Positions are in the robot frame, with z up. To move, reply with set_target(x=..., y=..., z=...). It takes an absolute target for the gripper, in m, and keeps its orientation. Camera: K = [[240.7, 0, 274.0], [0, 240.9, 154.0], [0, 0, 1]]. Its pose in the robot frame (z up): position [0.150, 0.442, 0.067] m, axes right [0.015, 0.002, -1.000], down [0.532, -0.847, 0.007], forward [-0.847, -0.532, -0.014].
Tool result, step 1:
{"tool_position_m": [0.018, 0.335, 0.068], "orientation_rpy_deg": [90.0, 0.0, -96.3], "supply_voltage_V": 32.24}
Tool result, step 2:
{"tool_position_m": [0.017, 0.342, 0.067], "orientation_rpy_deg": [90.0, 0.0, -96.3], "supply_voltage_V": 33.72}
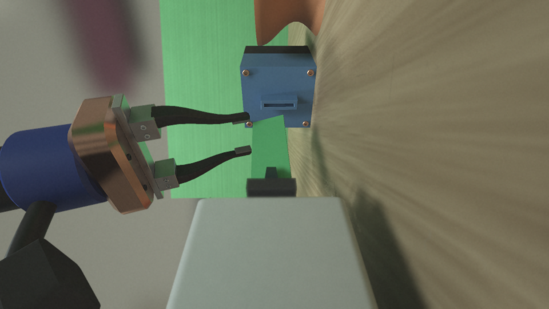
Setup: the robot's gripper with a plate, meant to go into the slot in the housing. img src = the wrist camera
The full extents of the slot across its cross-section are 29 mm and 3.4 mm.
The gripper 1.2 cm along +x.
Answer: set_target(x=0.029, y=0.342, z=0.067)

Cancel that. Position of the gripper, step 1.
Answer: [0.018, 0.335, 0.068]
